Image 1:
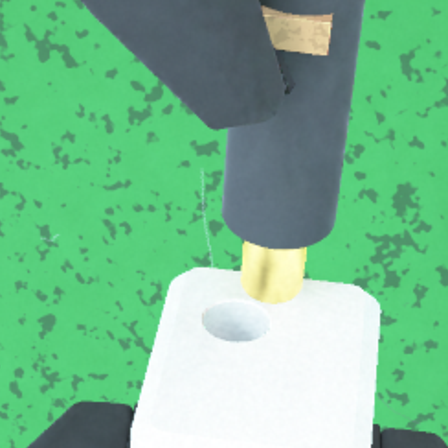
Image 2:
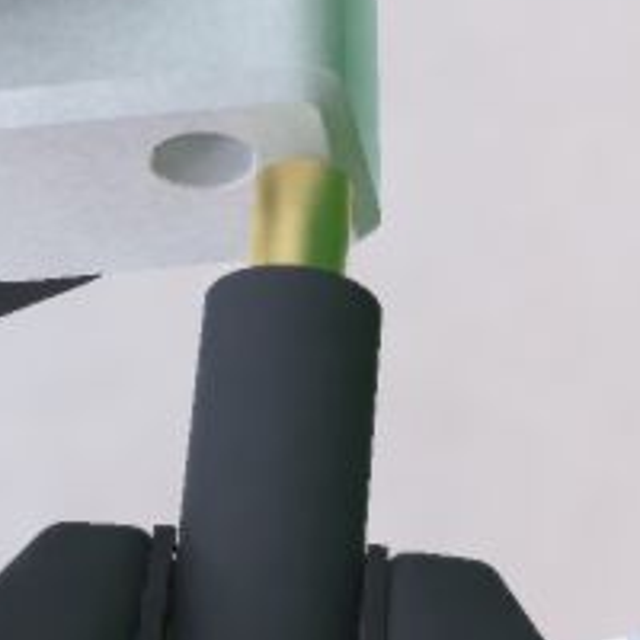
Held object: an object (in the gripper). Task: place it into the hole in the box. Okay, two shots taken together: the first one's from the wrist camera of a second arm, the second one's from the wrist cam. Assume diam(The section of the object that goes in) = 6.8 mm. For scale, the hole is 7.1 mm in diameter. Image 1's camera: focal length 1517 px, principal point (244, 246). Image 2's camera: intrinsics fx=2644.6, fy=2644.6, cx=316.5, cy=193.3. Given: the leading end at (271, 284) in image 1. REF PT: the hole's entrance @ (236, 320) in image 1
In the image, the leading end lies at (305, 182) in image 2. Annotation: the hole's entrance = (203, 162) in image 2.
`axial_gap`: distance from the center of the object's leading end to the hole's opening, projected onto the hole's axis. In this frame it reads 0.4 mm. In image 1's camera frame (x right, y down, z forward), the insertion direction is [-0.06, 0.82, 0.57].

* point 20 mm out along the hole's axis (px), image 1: (247, 159)
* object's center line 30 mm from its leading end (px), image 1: (295, 50)
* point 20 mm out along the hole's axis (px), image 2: (197, 420)
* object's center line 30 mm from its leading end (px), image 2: (267, 585)
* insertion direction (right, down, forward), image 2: [-0.01, -0.84, 0.54]
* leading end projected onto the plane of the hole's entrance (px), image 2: (305, 176)
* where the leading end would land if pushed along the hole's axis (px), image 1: (271, 287)

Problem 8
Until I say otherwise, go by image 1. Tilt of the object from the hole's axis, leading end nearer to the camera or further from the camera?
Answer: further

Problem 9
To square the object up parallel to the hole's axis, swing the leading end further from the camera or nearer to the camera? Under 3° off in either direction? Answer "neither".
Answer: nearer

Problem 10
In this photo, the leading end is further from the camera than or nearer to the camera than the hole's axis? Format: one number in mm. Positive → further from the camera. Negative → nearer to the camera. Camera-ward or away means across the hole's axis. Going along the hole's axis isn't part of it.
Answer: 6

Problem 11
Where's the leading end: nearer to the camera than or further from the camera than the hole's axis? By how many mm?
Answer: further, 6 mm

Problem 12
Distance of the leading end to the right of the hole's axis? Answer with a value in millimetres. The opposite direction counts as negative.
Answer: 3

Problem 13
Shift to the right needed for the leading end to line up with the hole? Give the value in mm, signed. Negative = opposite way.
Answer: -3

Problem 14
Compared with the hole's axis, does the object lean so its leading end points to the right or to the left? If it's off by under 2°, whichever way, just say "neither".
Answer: neither

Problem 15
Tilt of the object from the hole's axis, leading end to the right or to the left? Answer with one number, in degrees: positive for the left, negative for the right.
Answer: 1

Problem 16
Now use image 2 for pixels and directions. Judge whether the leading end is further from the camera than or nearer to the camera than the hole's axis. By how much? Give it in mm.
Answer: further, 2 mm

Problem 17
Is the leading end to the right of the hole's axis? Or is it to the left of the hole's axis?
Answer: right

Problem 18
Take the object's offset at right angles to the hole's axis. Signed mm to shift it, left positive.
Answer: 7 mm
